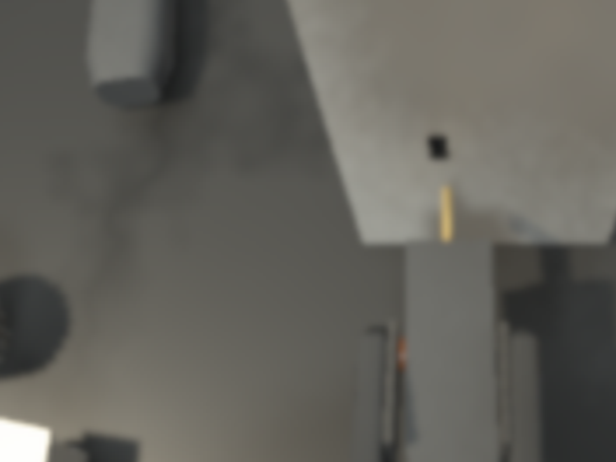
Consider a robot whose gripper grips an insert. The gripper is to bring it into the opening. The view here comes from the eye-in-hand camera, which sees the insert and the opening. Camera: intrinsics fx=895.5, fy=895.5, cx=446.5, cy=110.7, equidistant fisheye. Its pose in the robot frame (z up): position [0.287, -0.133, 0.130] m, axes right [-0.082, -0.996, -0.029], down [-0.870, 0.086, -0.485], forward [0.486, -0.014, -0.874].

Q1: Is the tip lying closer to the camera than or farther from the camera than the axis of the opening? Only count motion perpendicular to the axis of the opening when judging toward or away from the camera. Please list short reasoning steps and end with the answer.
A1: Tip at (446, 195), opening at (438, 148)
Gap along the axis ≈ 2.5 mm
Pushed straight in, it lands at (446, 177)
Its miss has a component of 29.1 px farther from the camera
Scale that way ≈ 3.48 px/mm
Offset = 29.1 / 3.48 = 8.4 mm
So: Farther

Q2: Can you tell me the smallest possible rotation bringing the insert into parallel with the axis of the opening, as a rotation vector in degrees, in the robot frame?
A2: [0, 1, -2]

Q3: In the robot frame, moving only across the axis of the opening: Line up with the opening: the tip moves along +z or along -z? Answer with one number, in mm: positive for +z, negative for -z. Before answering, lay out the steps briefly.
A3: Move right ≈ -1.1 mm, along [-0.10, -0.99, -0.04]
Move farther from the camera ≈ -8.4 mm, along [0.00, 0.04, -1.00]
z: -1.1 × -0.04 + -8.4 × -1.0 = 8.4 mm
So: 8.4

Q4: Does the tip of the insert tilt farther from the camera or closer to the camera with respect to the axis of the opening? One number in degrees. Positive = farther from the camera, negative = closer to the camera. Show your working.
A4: If it were straight, the insert would be seen about 66° from end-on
It's seen about 68° from end-on
Its back end leans 68 - 66 = 2° farther from the camera, so its tip points closer to the camera
So: -2

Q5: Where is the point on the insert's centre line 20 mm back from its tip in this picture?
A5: (450, 349)

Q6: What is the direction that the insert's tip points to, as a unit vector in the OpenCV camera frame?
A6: [-0.02, -0.88, 0.47]

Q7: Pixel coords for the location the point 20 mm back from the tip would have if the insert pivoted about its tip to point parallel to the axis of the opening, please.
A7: (443, 348)

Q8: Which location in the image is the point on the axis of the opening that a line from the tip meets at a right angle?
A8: (438, 166)
